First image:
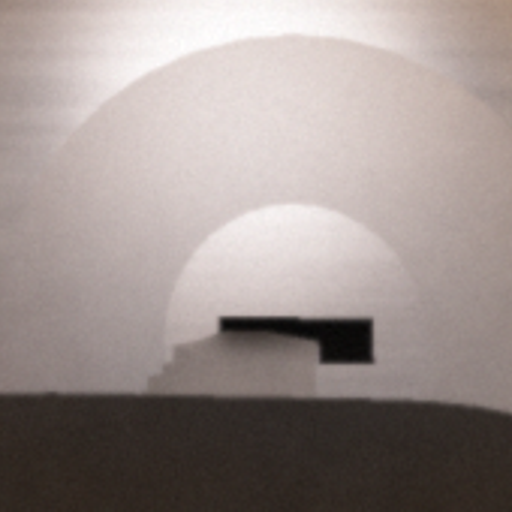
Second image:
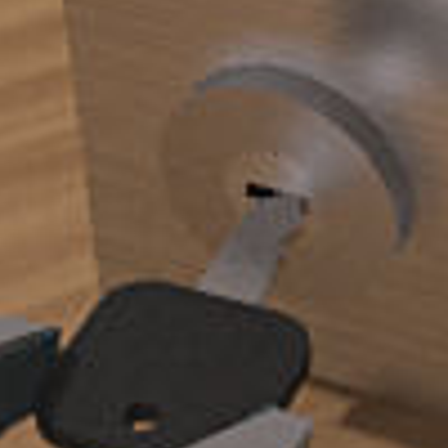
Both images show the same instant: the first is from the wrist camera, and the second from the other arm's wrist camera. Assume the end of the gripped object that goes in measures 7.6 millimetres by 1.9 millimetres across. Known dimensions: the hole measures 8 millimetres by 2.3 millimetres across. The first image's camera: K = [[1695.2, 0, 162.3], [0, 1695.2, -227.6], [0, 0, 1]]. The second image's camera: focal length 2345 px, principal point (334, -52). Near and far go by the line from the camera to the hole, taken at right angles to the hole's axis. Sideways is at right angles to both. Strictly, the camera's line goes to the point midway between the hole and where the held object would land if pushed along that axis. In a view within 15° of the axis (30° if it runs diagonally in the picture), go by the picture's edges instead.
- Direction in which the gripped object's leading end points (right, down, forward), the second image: [0.38, -0.51, 0.77]
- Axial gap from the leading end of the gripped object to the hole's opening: 0.2 mm
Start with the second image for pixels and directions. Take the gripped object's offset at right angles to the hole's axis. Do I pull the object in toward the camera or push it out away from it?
Push it out away from the camera, 1.7 mm.
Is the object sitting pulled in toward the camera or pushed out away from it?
Pulled in toward the camera, 1.7 mm.
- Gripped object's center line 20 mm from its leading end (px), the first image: (219, 434)
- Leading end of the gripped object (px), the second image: (295, 200)
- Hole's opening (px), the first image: (295, 340)
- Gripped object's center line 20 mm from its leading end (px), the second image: (222, 307)
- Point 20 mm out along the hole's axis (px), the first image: (310, 407)
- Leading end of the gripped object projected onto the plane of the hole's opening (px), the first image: (245, 349)
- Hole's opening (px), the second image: (276, 197)
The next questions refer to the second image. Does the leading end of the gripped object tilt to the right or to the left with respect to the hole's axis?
Left
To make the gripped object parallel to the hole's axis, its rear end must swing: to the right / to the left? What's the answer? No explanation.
Left
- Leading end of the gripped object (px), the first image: (245, 350)
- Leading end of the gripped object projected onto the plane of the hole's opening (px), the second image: (295, 199)
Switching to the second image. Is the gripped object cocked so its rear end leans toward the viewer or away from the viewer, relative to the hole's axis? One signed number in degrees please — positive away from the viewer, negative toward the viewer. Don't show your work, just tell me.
-3
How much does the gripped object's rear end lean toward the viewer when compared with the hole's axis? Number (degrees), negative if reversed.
+3
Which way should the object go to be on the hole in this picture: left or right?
left
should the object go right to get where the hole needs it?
no
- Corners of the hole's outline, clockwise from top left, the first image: (217, 316), (373, 317), (374, 364), (218, 362)
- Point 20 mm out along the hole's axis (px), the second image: (195, 304)
